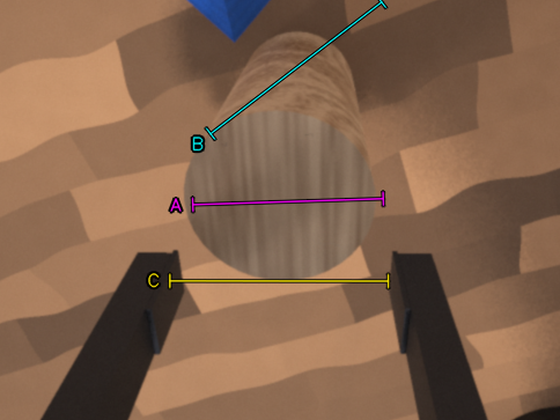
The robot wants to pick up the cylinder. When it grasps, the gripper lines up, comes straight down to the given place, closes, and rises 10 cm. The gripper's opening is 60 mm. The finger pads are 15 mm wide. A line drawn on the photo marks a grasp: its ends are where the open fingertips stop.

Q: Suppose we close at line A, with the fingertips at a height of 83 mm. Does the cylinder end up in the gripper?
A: Yes
